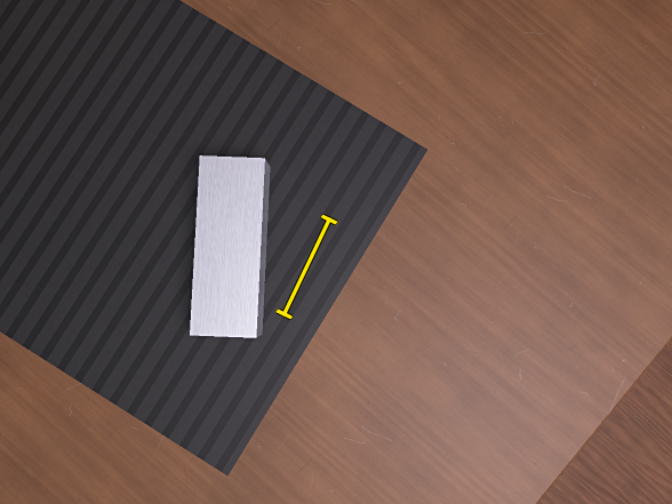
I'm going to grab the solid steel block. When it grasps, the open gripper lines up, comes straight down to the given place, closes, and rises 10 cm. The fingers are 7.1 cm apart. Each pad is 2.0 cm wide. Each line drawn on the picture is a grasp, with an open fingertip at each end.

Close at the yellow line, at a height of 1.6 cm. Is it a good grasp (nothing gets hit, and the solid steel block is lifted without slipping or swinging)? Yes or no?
No
